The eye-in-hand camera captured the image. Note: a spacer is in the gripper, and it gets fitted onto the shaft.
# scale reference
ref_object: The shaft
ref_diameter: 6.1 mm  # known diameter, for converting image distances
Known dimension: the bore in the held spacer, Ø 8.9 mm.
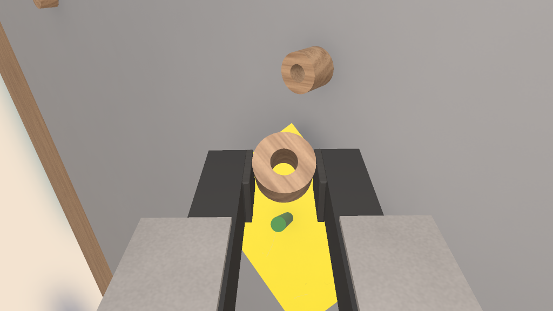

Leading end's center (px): [283, 174]
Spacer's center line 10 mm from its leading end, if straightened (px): [281, 172]
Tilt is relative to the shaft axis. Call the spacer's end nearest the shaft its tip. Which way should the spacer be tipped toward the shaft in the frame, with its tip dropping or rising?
rising
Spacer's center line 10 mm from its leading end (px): [283, 167]
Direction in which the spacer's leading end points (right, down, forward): [0.01, 0.31, 0.95]
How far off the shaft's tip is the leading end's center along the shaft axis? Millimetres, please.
Unclear when looking along the axis: probably 6 to 22 mm. A look from the side would help.
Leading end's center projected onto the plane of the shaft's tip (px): [286, 177]
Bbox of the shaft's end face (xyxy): [270, 216, 285, 232]
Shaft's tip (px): [278, 224]
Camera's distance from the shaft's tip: 14.9 cm
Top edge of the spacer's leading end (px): [283, 148]
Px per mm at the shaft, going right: 2.5
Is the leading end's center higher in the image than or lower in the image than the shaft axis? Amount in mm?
18.5 mm higher
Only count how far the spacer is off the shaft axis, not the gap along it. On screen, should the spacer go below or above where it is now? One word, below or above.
below
